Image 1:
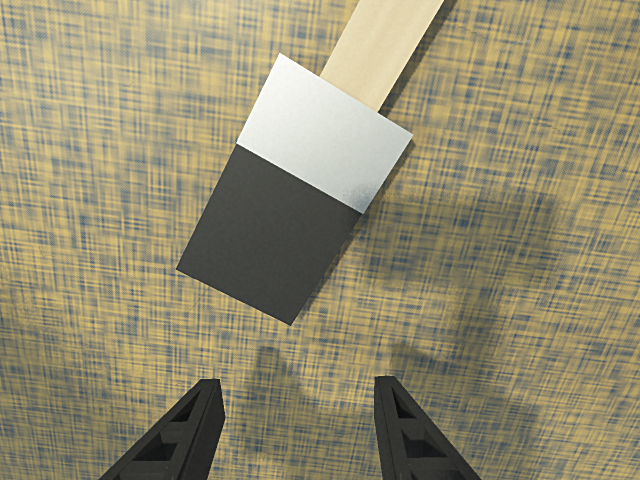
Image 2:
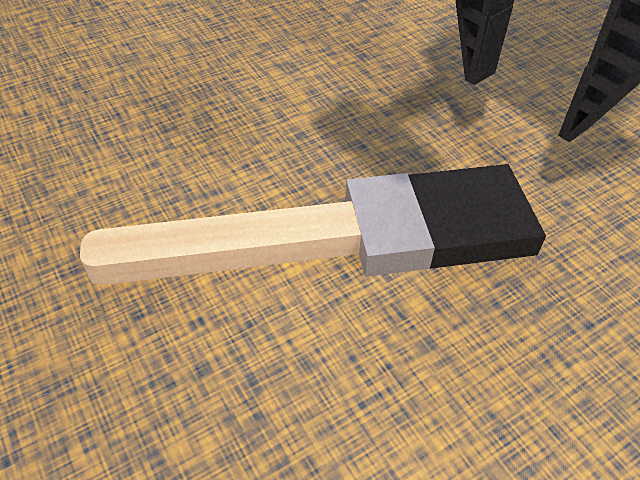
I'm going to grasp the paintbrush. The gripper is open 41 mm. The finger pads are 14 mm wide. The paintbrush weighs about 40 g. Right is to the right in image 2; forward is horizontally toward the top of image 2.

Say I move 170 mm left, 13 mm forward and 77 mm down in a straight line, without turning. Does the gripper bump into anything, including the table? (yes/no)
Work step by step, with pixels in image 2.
Path of the gripper's tip: [525, 102] to [143, 206]
Height above the table: 40 mm to -37 mm
After 66 mm, a finger hits the paintbrush at [394, 177].
Answer: yes
